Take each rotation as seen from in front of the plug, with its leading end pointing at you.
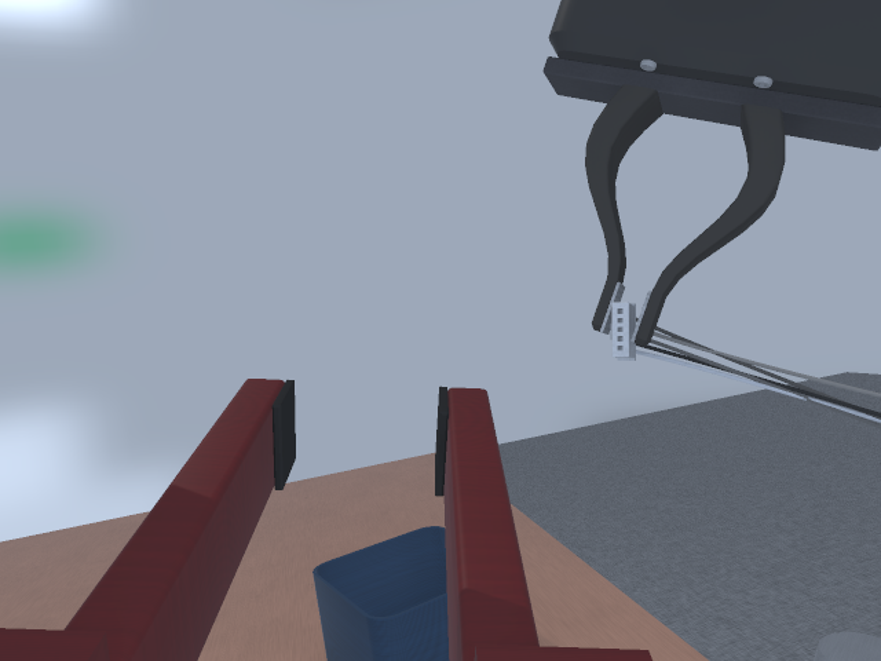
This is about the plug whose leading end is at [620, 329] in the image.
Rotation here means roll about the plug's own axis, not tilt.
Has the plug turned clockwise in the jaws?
No
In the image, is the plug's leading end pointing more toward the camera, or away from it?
Toward
